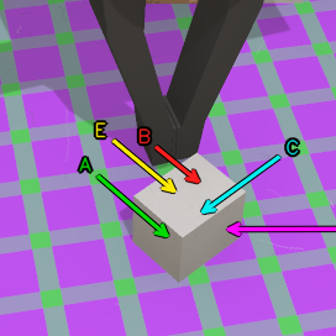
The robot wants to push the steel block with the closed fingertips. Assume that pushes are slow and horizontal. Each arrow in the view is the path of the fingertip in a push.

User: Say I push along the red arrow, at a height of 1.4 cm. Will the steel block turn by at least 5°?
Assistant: Yes.
